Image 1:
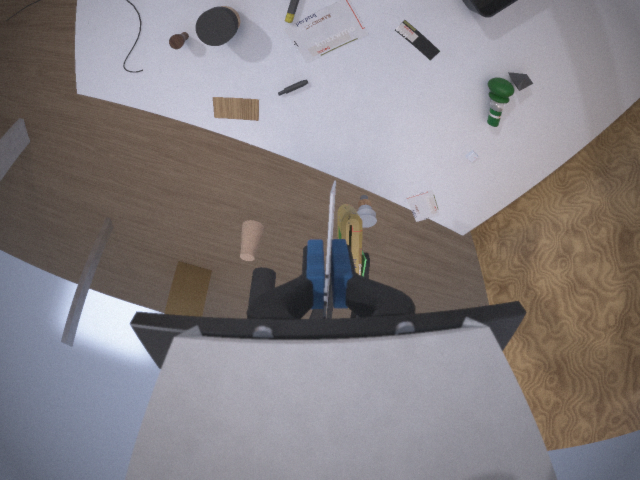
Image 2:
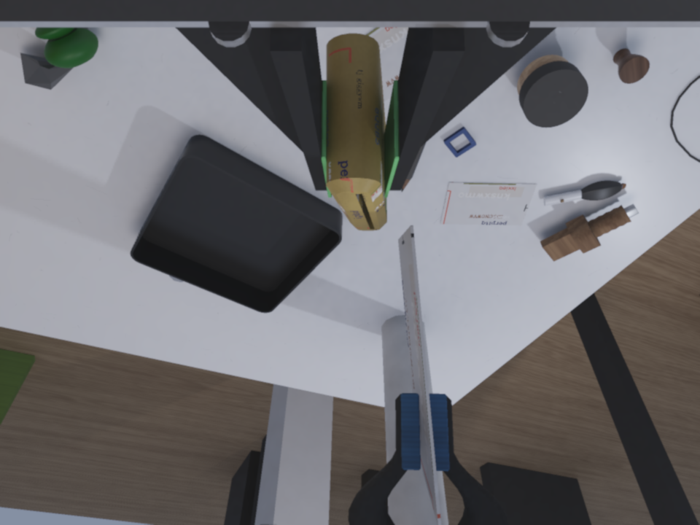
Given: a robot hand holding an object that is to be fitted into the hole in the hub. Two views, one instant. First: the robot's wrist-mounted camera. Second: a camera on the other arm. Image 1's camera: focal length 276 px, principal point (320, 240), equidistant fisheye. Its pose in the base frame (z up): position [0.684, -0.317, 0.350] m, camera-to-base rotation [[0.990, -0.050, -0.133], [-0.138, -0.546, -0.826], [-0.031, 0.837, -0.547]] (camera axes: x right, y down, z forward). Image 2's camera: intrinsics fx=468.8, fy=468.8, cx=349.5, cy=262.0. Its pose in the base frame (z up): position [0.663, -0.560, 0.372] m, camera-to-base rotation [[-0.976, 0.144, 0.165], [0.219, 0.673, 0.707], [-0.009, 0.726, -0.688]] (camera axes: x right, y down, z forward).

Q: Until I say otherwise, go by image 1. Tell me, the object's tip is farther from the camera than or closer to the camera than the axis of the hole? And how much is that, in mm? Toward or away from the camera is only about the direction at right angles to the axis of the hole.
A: 29 mm closer
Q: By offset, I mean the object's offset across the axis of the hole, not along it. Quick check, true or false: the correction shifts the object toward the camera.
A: False
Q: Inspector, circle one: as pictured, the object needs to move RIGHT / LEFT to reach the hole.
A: Right
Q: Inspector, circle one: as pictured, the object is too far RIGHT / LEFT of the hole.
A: Left
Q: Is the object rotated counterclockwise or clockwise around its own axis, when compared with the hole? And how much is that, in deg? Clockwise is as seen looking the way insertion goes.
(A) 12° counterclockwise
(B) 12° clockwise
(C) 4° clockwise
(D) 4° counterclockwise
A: C
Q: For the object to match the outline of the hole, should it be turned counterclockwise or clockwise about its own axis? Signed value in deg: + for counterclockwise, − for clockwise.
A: 4
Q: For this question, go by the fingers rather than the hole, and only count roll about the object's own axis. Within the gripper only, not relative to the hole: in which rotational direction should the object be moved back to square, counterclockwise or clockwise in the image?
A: Counterclockwise
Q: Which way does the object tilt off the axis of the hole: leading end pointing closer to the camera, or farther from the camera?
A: farther
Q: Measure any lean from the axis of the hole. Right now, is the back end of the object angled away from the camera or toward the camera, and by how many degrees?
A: Toward the camera, 5 degrees
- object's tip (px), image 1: (332, 226)
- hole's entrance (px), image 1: (349, 266)
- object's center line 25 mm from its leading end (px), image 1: (331, 236)
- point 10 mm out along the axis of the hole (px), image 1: (351, 273)
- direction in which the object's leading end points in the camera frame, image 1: [0.06, -0.25, 0.97]
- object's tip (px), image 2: (404, 233)
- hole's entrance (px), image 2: (366, 215)
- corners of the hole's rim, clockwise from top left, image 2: (355, 194), (362, 194), (374, 228), (370, 228)
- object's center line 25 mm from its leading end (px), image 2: (411, 305)
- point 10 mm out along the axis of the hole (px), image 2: (367, 249)
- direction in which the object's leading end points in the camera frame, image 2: [-0.09, -1.00, 0.03]
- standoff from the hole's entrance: 2 mm
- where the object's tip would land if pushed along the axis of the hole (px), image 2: (404, 228)
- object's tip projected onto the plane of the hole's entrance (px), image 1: (332, 225)
